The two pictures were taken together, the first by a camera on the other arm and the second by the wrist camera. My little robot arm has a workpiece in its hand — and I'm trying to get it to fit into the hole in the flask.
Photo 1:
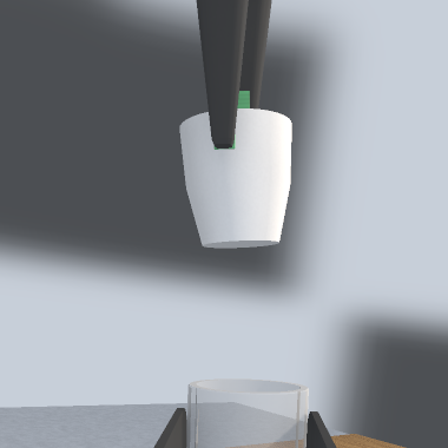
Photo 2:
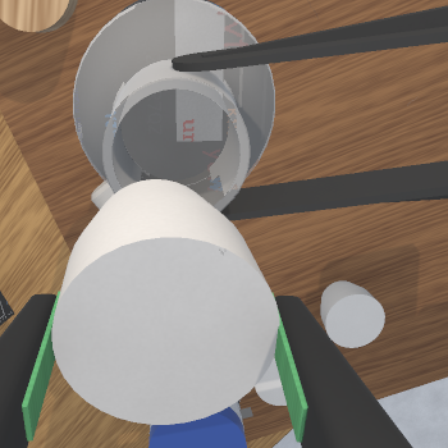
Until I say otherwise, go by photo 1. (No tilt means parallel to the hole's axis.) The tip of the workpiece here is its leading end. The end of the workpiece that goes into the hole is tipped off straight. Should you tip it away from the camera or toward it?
toward
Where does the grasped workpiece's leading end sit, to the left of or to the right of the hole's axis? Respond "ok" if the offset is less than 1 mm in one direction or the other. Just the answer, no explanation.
left
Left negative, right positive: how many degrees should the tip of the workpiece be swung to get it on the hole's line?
-4°
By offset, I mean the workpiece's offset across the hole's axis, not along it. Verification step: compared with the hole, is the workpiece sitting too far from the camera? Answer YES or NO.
YES
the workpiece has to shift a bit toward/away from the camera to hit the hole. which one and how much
toward, 5.1 mm
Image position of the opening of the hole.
(248, 385)
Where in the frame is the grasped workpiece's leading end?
(240, 244)
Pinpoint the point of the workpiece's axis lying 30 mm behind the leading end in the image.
(236, 146)
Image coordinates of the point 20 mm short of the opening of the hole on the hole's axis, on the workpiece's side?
(250, 322)
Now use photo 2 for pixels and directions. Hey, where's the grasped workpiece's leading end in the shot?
(155, 238)
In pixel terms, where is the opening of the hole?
(176, 157)
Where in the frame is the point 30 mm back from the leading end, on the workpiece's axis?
(164, 321)
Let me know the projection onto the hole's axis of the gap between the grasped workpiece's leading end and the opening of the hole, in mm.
44.9 mm
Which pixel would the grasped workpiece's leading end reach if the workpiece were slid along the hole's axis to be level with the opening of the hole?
(158, 174)
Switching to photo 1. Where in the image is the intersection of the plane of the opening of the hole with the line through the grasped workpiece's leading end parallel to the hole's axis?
(236, 383)
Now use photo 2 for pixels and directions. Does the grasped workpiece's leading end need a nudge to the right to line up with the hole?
yes
